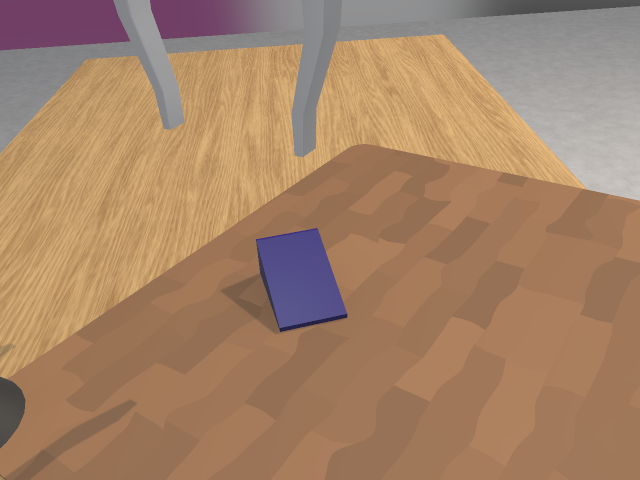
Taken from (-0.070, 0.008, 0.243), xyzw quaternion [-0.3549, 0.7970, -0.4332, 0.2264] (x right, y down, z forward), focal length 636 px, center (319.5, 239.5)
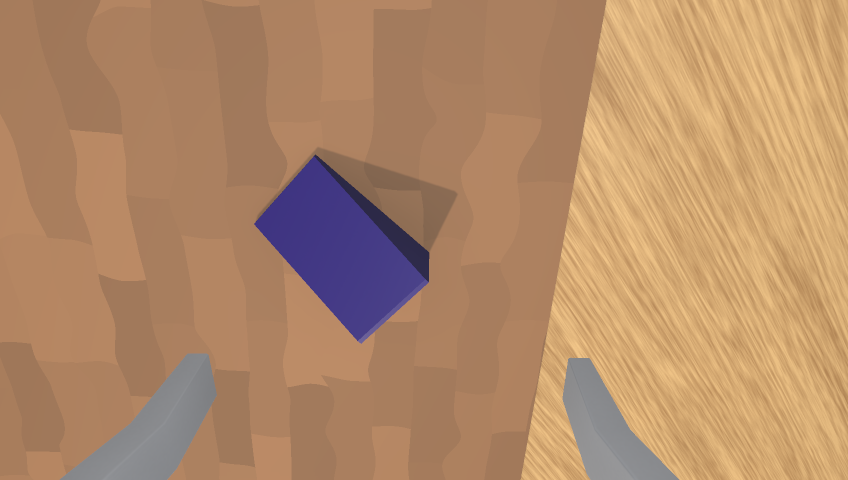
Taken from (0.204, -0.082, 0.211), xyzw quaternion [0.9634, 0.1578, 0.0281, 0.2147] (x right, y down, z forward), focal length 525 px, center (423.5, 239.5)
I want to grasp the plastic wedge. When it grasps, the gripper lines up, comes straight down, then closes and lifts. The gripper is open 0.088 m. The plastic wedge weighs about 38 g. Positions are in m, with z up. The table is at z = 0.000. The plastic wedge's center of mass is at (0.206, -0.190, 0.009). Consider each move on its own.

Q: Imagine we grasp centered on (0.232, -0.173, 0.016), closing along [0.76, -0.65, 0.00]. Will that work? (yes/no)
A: no

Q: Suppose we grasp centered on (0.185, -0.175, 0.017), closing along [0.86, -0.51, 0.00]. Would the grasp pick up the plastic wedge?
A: No.
